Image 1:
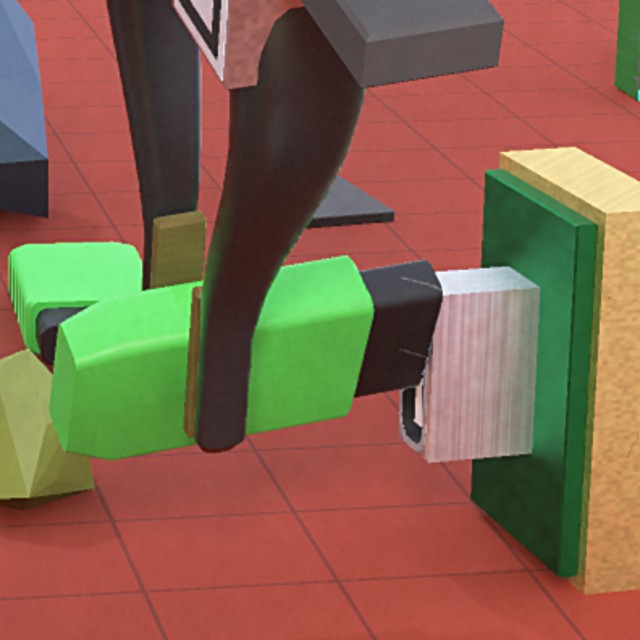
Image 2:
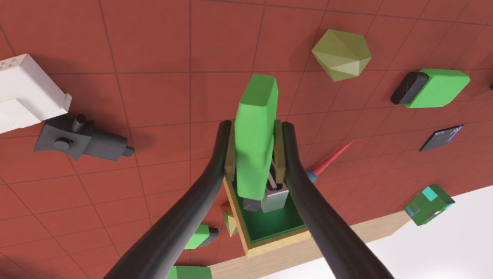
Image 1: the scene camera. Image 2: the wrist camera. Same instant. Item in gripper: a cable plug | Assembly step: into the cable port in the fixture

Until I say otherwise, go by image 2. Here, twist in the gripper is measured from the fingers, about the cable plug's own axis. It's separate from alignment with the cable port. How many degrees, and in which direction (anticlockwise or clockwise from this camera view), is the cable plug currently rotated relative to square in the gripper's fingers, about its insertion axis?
10.6°, clockwise

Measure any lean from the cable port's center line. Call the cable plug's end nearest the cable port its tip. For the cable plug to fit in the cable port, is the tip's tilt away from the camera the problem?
No

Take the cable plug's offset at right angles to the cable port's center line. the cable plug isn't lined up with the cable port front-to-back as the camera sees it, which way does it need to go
back, away from the camera

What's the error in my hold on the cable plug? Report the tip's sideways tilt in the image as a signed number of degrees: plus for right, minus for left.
4.1°

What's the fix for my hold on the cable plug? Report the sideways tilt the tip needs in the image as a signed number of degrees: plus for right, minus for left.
-4.1°

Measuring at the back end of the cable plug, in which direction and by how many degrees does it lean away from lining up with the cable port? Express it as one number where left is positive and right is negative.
+4.1°

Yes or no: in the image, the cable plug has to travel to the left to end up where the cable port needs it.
No

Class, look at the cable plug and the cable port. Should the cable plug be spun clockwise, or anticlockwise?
anticlockwise

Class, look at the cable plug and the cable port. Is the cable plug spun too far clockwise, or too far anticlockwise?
clockwise
